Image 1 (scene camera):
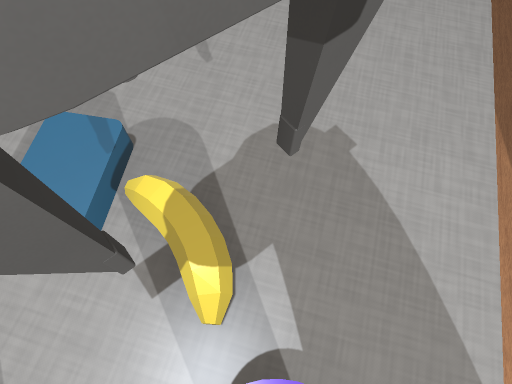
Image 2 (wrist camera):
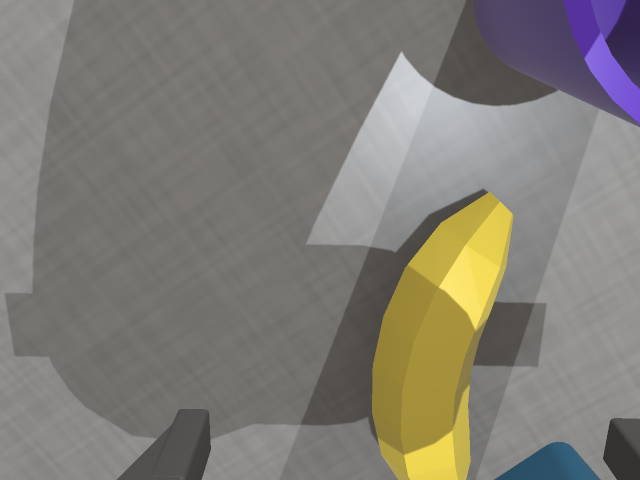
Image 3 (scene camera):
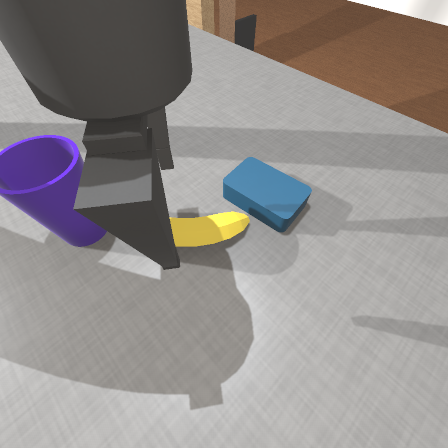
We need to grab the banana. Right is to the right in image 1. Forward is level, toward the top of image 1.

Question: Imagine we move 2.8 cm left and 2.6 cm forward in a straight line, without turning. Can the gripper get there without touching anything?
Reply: Yes
